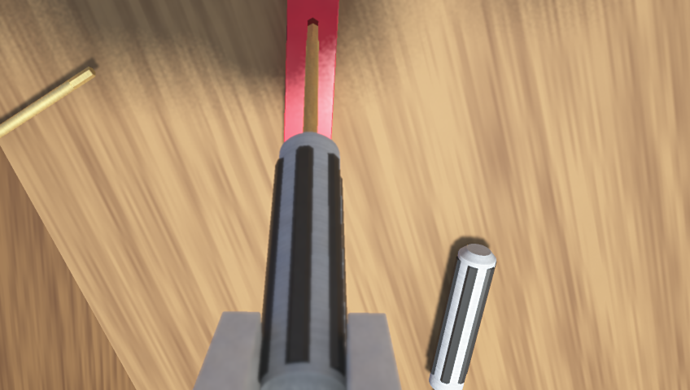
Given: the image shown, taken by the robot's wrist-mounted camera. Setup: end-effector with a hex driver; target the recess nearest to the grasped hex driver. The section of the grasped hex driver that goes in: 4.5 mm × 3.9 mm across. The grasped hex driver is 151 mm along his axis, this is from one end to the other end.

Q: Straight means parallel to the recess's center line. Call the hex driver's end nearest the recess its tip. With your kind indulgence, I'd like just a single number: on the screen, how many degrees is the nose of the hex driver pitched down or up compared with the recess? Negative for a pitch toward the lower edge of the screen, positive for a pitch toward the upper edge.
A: +20.0°
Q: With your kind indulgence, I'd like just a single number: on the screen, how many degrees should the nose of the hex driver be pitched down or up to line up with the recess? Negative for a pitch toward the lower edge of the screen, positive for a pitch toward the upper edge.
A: -20.0°
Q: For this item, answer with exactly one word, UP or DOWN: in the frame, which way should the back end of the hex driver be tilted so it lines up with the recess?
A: UP
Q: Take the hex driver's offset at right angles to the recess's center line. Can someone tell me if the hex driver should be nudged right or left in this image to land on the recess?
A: It should be nudged left.
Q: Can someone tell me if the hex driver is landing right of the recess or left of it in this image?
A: It's landing right of it.
